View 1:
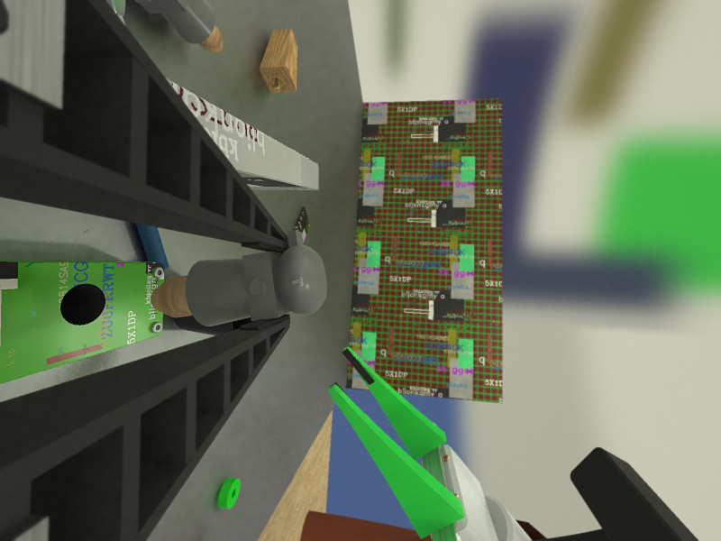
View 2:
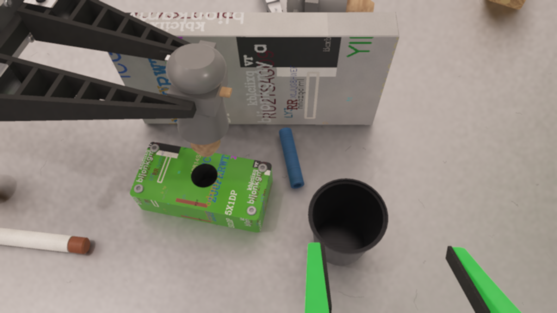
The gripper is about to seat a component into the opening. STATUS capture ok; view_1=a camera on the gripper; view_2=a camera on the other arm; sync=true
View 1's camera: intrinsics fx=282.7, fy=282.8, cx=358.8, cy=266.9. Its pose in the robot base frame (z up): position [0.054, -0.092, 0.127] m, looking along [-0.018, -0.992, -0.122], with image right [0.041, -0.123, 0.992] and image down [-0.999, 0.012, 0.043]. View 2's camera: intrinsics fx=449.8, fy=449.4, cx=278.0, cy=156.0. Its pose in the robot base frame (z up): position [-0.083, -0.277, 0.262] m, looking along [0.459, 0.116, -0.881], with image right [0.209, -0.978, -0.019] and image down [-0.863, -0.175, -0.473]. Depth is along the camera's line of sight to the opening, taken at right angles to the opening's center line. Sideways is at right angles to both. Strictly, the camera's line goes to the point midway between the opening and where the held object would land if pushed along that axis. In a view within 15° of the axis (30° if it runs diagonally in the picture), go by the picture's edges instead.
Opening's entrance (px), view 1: (84, 304)
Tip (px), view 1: (160, 299)
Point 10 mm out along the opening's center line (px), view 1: (105, 305)
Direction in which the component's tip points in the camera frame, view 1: [-0.99, 0.14, 0.09]
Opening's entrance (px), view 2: (204, 175)
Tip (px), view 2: (206, 150)
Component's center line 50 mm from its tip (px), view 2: (198, 89)
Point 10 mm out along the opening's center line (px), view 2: (201, 168)
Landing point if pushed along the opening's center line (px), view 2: (213, 172)
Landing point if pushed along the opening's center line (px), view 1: (98, 295)
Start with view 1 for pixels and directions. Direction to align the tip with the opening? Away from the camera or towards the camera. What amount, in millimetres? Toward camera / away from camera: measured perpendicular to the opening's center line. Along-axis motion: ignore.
Towards, 5.0 mm
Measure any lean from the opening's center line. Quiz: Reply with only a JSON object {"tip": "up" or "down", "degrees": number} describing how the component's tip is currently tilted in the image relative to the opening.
{"tip": "down", "degrees": 10}
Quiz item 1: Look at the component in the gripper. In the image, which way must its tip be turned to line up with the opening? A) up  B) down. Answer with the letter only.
A
